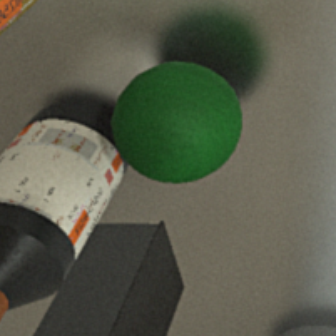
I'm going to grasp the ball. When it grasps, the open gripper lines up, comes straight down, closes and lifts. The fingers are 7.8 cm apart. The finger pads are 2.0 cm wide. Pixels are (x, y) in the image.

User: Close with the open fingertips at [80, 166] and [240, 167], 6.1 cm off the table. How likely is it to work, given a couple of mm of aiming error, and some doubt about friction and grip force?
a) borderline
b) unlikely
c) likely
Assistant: b
